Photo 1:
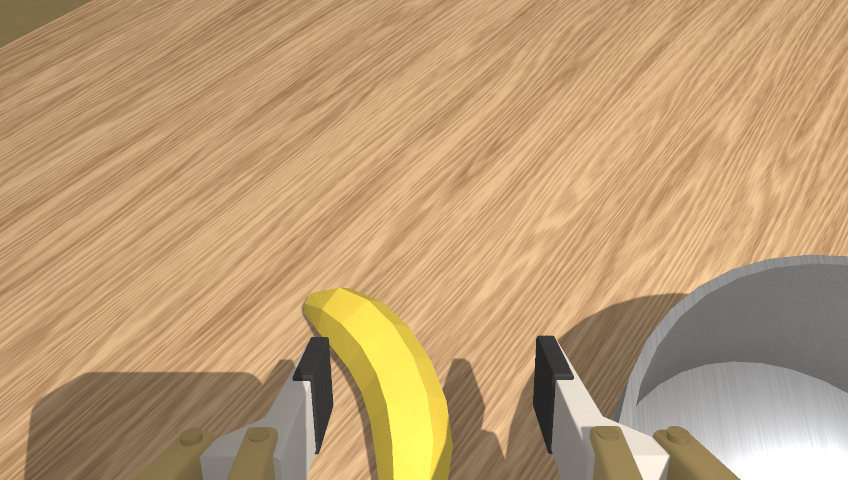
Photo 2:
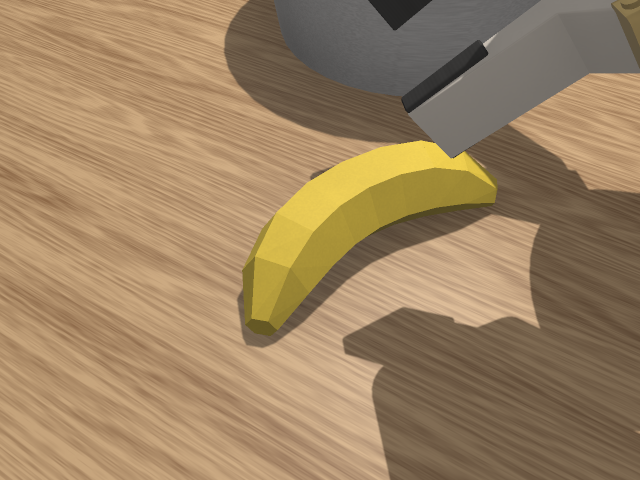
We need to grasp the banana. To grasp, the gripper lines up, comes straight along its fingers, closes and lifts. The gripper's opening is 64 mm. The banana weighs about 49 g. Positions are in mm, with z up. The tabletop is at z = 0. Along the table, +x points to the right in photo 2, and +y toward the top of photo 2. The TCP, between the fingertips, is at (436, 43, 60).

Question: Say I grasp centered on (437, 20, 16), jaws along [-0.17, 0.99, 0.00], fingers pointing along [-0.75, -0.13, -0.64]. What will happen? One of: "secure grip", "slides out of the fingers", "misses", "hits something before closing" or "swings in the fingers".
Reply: secure grip
